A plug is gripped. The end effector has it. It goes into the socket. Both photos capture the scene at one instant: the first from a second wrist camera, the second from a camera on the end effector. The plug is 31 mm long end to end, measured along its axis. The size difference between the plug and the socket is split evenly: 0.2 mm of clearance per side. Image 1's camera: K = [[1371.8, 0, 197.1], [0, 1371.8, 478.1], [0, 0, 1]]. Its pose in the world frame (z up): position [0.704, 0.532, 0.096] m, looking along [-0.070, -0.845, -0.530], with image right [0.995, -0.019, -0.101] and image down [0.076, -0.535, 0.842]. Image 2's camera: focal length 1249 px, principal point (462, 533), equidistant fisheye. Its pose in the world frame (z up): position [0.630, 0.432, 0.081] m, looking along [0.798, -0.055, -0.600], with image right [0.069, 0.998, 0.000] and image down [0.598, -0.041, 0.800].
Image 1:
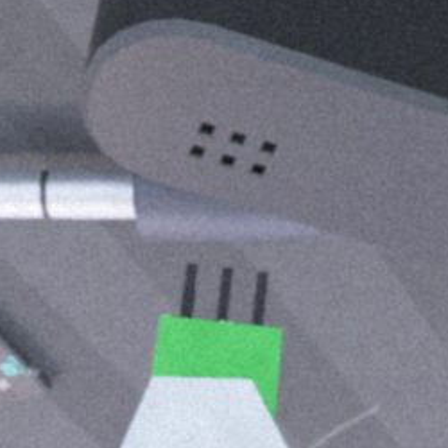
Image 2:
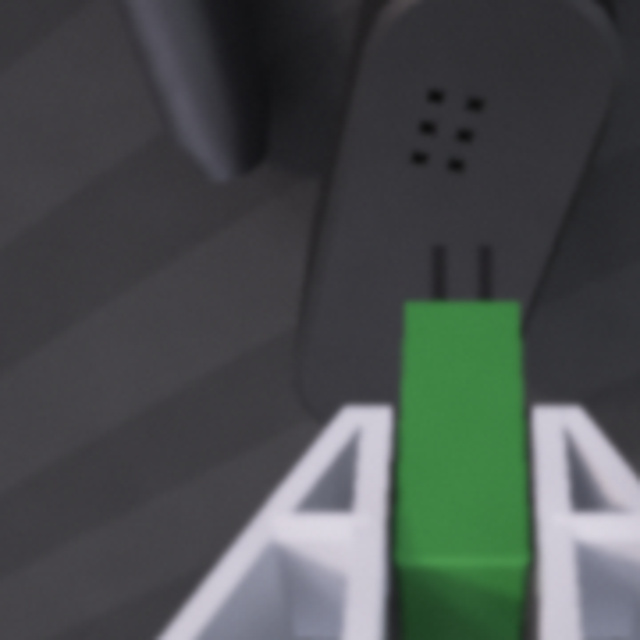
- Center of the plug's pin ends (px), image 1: (226, 282)
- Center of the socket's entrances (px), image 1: (233, 150)
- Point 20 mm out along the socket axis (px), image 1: (216, 292)
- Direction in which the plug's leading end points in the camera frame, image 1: [0.10, -0.84, 0.53]
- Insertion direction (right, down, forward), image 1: [0.10, -0.84, 0.53]
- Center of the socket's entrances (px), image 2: (446, 133)
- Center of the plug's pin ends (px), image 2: (462, 284)
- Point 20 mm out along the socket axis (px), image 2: (444, 278)
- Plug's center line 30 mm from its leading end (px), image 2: (462, 600)
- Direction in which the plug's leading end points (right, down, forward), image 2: [0.00, -0.80, 0.60]
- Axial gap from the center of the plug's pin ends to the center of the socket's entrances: 20 mm
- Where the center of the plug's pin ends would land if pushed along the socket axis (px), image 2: (462, 141)
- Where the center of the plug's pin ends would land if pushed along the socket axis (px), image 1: (242, 142)

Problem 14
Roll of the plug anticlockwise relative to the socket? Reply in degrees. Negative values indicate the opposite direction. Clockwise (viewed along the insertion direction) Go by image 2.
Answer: 14

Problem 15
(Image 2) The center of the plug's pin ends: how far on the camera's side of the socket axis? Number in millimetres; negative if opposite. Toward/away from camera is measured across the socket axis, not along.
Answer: -1

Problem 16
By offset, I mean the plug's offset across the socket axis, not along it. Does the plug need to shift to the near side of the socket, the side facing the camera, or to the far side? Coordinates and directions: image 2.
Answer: near
